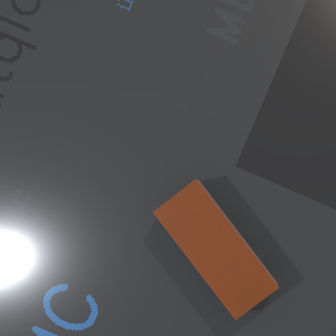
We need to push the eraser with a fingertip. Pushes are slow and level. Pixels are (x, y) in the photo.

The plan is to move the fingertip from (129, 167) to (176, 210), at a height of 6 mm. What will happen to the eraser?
It slides along with almost no turn.
